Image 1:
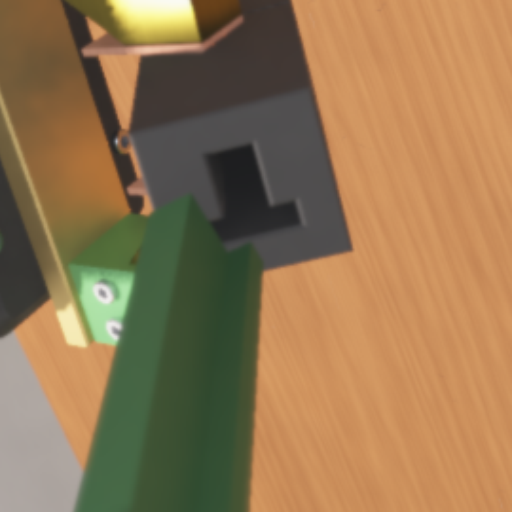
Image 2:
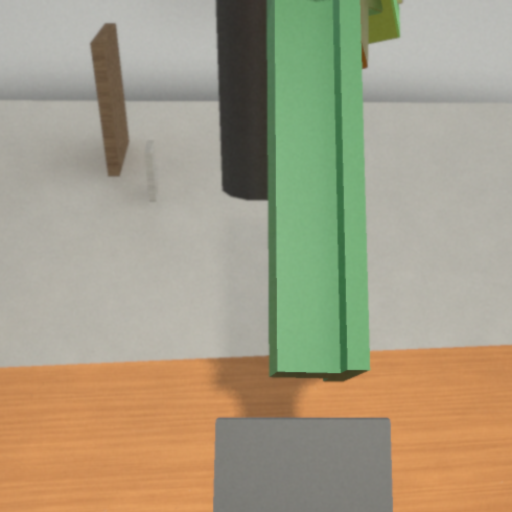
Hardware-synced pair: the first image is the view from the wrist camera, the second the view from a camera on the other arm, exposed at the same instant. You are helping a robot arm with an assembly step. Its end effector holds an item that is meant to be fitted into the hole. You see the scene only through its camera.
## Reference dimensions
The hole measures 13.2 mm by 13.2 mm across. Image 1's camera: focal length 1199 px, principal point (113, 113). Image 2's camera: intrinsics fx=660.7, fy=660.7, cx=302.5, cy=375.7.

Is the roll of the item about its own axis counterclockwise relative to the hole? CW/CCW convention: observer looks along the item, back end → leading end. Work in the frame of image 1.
yes
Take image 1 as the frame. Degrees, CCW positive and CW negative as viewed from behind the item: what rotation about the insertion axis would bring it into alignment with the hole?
-14°
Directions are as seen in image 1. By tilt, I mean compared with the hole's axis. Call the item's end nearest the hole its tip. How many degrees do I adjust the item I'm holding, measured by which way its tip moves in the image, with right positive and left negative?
-4°
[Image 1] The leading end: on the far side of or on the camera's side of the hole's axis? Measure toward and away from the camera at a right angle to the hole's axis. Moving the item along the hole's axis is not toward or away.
far side
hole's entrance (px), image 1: (242, 194)
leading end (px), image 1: (195, 242)
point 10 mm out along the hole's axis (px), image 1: (244, 228)
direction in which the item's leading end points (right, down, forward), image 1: [0.14, -0.37, 0.92]
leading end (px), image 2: (315, 375)
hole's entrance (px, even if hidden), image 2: (303, 428)
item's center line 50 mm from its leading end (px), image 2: (310, 70)
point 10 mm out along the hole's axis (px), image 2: (303, 367)
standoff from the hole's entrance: 7.1 mm
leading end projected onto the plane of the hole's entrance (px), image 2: (315, 422)
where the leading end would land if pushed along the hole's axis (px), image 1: (195, 218)
